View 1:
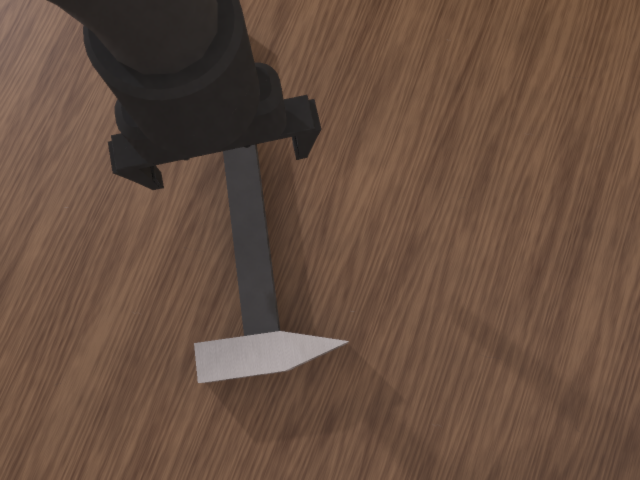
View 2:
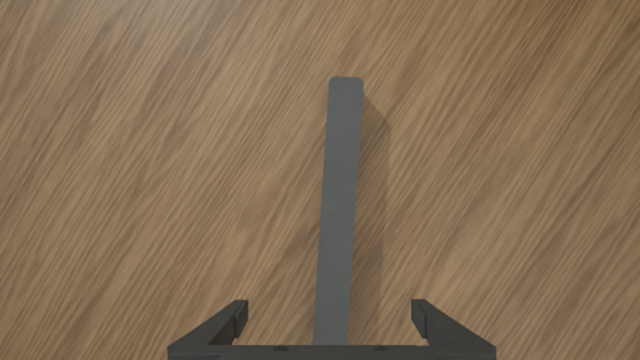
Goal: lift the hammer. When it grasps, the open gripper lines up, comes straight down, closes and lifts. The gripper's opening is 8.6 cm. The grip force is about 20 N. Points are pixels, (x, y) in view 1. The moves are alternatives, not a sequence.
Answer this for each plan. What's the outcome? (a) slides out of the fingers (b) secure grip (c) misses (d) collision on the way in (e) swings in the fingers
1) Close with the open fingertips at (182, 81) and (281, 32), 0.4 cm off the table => e
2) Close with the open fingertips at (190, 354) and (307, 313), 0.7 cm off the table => b
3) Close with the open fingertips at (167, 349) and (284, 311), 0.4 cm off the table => b
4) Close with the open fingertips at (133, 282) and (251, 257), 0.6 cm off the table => d
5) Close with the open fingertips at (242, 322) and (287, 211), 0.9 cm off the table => d
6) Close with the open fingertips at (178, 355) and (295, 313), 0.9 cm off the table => b
